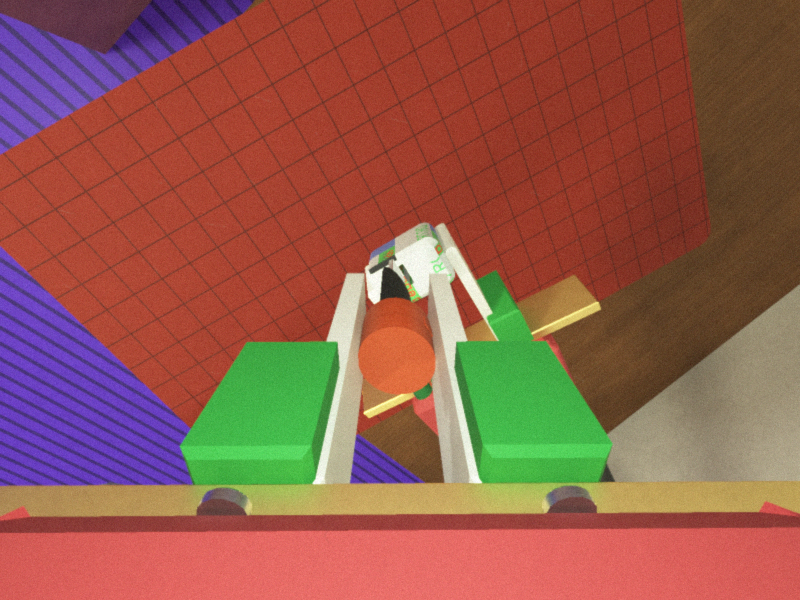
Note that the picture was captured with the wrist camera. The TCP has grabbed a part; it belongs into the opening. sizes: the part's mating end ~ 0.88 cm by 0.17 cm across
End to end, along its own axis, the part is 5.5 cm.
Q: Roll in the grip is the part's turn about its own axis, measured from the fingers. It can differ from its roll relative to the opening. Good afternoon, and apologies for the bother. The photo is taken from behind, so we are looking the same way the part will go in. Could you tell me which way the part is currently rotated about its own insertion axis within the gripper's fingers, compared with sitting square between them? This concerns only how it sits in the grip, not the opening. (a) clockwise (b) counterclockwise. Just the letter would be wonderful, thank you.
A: b
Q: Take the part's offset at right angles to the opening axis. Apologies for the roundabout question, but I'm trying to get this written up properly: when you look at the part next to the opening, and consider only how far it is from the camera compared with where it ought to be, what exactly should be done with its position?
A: Move it farther from the camera
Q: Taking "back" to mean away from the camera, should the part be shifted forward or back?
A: back
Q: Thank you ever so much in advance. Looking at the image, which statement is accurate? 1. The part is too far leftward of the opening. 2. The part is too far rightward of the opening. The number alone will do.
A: 1
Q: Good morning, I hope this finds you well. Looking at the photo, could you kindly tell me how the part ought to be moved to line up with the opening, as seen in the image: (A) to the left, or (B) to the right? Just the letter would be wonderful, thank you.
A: B
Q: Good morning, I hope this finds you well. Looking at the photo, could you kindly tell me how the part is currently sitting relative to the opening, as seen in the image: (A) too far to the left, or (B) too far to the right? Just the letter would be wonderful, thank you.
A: A
